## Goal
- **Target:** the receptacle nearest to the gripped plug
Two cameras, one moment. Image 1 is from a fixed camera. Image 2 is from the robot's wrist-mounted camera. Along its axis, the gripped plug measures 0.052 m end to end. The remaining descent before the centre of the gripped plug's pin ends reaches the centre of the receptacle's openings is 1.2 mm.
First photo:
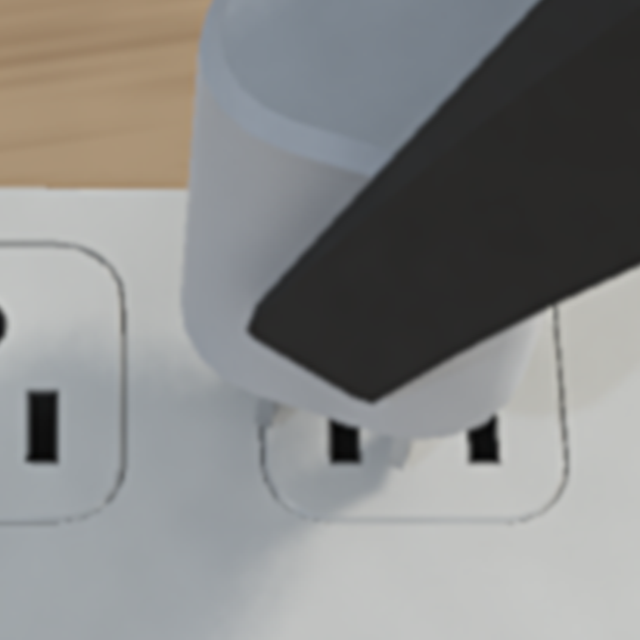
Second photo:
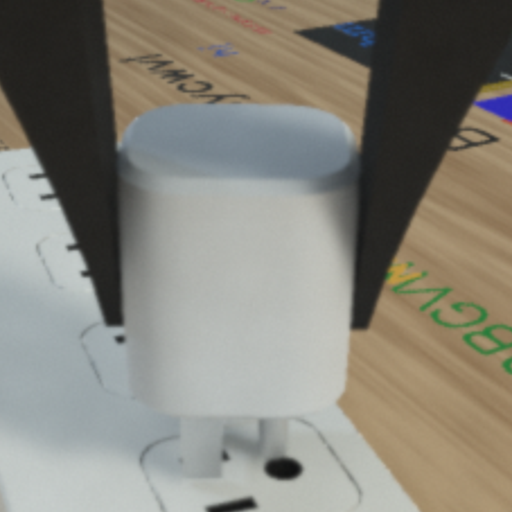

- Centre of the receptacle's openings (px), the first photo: (410, 380)
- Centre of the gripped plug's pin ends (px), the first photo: (356, 376)
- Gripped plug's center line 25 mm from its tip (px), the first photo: (385, 212)
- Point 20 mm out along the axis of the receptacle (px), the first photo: (437, 252)
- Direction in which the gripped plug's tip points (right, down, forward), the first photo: [0.00, 0.39, 0.92]
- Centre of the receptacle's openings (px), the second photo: (248, 476)
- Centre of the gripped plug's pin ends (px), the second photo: (235, 452)
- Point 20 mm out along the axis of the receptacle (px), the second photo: (250, 367)
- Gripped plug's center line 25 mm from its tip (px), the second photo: (237, 315)
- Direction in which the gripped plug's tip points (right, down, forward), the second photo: [-0.01, 0.84, 0.55]
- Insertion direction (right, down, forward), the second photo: [-0.01, 0.84, 0.55]
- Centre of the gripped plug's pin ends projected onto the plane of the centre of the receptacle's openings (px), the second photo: (235, 458)
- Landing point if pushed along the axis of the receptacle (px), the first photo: (355, 383)
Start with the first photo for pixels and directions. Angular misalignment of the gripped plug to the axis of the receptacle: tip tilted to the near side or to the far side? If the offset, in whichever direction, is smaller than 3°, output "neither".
neither
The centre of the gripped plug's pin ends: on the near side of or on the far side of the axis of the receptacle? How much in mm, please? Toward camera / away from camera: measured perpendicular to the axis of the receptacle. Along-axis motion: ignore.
1.4 mm to the near side
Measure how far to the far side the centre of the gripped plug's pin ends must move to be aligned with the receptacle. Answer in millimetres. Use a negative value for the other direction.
1.4
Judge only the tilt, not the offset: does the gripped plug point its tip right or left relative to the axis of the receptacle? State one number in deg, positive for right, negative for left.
0
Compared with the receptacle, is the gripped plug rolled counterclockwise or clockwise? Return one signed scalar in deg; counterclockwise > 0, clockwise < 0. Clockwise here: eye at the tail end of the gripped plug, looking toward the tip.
-20
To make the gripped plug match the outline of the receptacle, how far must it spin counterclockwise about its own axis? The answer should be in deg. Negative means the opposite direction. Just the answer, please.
20
